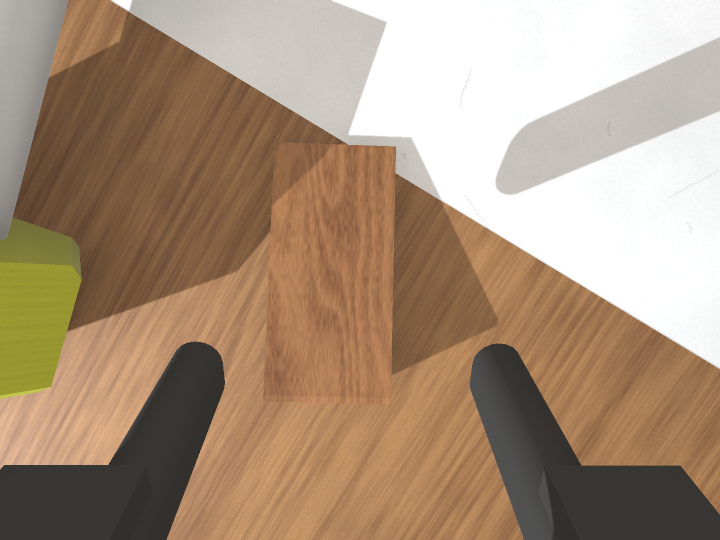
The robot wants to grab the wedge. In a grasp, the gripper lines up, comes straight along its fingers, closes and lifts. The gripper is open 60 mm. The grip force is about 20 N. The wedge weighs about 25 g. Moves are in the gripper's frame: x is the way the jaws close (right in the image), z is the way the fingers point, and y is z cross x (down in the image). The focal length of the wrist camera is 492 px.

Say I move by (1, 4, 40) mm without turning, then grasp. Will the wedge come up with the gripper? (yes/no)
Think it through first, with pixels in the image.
Open fingertips: (258, 306) and (445, 307)
Their height above the table: 13 mm
Way in: clear.
The fingers overlap it by 8 mm from their tips.
Width at the pads: 39 mm
Once gripped, the pads press on it head-on.
Weight: about 25 g
Center of mass: (331, 299)
The pads can hold that.
Answer: yes
